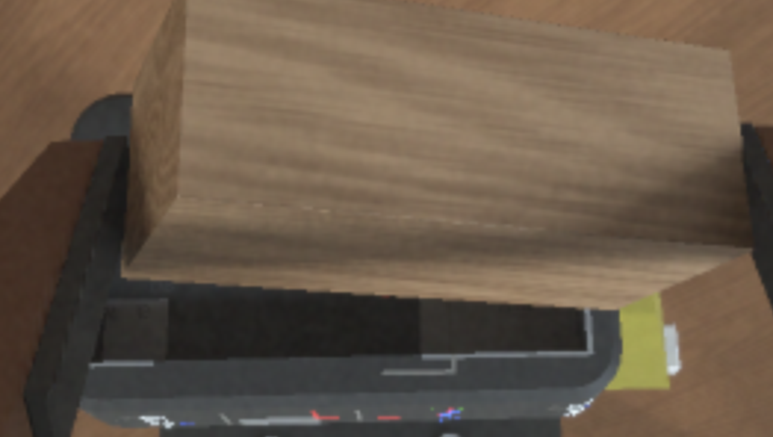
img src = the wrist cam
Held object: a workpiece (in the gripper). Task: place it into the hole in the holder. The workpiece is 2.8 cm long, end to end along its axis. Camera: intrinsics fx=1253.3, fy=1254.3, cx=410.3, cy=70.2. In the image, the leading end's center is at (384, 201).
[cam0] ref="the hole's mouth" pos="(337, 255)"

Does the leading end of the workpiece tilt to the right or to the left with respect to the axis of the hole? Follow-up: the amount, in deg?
Left, 21°

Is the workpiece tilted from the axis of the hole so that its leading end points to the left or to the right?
Left

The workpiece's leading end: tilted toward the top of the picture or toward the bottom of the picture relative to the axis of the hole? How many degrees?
Down, 1°

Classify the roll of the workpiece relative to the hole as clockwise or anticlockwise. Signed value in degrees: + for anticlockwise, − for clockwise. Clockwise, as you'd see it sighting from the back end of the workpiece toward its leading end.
0

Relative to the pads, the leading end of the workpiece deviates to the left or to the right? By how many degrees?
Left, 21°

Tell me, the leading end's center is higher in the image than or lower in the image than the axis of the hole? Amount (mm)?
Higher, 1 mm

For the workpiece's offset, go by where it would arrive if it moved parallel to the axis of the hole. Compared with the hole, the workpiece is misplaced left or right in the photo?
Right

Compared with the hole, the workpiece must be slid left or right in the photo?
Left
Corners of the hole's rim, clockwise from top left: (101, 164), (572, 154), (587, 350), (86, 362)
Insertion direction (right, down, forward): [-0.01, 0.39, 0.92]
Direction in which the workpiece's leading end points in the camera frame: [-0.37, 0.38, 0.85]
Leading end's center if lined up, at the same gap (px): (329, 211)
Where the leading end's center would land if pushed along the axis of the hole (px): (386, 245)
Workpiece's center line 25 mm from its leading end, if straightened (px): (380, 122)
